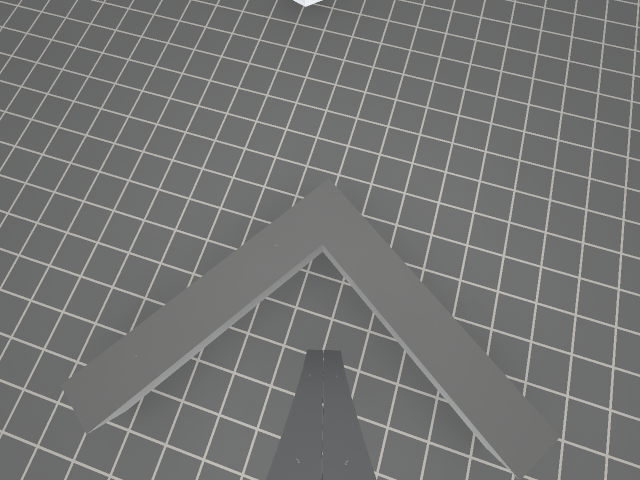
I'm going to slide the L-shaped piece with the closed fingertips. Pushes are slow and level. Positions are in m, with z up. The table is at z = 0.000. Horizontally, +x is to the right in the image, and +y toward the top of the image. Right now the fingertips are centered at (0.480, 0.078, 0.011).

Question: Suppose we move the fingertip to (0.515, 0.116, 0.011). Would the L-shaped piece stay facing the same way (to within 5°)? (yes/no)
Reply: no

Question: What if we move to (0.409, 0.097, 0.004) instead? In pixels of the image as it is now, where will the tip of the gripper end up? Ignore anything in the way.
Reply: (156, 314)

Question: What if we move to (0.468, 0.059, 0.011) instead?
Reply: (289, 425)
